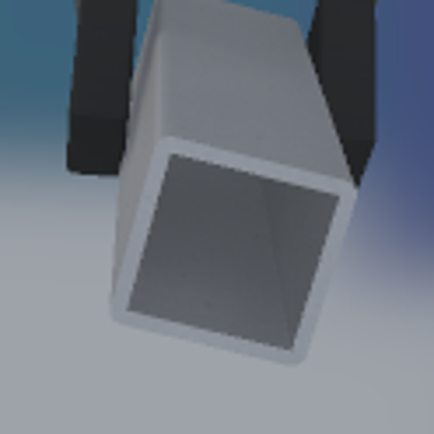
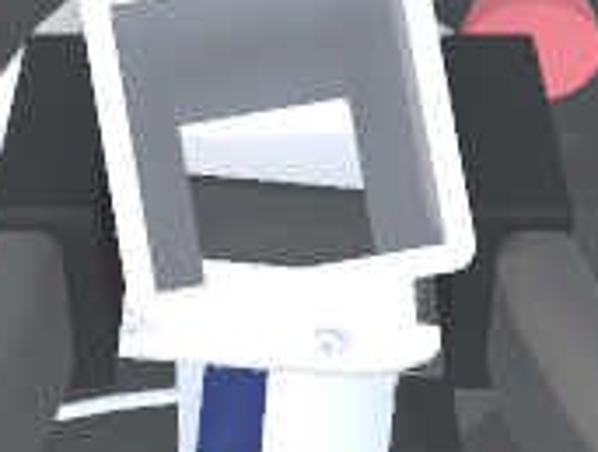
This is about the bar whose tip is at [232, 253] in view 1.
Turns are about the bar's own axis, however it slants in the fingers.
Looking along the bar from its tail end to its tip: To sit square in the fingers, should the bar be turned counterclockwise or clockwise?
clockwise

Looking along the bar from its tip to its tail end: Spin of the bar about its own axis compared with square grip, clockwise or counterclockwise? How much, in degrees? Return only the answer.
clockwise, 10 degrees

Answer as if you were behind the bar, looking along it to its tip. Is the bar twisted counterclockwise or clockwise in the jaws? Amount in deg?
counterclockwise, 10 degrees
